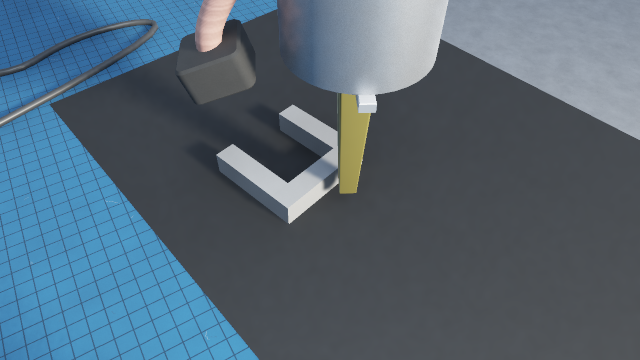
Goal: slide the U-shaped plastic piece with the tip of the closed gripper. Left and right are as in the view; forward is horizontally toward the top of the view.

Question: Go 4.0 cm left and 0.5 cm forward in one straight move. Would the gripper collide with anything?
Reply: Yes
